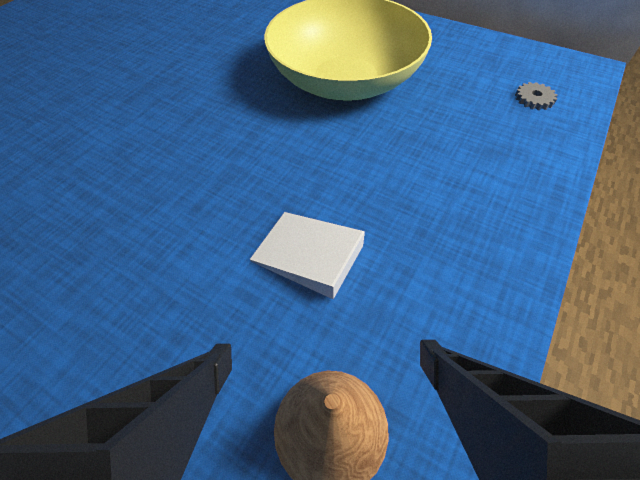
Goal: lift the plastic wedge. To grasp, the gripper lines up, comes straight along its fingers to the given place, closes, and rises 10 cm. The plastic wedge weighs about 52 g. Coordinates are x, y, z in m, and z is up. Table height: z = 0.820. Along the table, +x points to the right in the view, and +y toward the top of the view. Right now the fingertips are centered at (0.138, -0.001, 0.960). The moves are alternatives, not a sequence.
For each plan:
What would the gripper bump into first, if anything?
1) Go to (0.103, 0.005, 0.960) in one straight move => Nothing
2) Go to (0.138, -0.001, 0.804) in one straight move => The cone
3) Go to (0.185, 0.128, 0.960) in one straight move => Nothing
